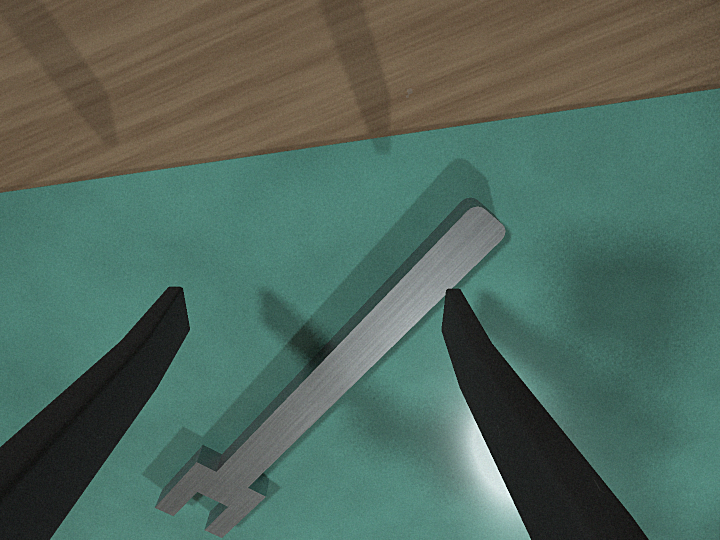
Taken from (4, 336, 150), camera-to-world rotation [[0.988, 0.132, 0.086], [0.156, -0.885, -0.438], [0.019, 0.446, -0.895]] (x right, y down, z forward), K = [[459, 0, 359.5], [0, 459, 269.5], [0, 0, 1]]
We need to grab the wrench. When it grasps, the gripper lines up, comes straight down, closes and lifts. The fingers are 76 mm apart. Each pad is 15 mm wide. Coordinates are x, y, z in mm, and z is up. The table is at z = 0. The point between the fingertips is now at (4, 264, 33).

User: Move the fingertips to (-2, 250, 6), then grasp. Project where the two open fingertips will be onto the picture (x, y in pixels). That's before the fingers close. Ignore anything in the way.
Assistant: (194, 299) and (404, 301)

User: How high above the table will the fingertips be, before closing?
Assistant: 6 mm

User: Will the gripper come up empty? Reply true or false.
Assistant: true
